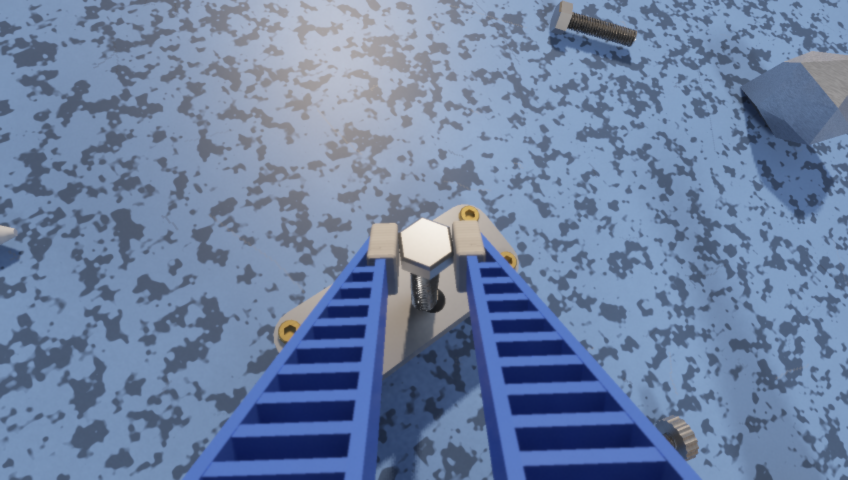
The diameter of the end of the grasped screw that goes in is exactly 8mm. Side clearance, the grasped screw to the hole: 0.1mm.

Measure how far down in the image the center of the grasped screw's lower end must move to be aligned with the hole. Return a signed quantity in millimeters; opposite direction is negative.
-0.6
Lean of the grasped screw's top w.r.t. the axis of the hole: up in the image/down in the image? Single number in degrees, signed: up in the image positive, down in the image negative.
4
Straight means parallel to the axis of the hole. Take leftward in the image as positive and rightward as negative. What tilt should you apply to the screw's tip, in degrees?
9°
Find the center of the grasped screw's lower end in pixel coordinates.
[424, 299]
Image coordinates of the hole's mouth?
[432, 299]
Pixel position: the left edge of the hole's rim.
[419, 299]
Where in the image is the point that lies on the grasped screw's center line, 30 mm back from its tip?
[425, 257]
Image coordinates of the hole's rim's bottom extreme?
[432, 313]
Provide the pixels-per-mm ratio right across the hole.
3.2
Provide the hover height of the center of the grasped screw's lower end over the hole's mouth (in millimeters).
2.2 mm
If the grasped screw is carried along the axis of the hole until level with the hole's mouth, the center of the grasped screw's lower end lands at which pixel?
[422, 301]
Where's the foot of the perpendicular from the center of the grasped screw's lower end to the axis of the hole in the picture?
[433, 297]
